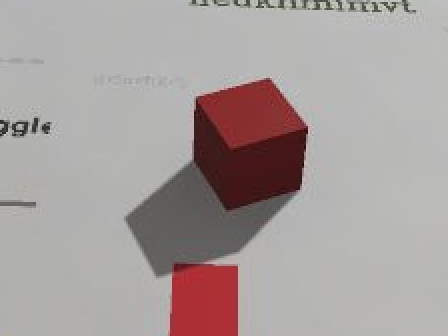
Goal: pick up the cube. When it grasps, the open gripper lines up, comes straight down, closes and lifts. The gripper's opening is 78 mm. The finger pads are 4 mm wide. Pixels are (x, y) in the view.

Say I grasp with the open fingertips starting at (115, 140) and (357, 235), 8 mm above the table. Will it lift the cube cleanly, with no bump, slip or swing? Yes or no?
No
